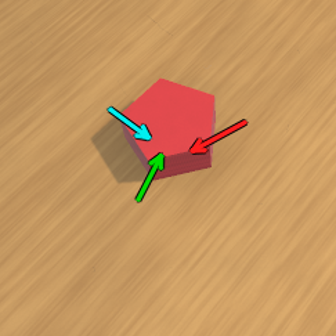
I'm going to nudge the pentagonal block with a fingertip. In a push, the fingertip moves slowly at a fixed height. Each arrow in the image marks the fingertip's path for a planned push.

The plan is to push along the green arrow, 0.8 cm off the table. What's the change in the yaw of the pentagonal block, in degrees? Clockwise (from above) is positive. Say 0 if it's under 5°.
0
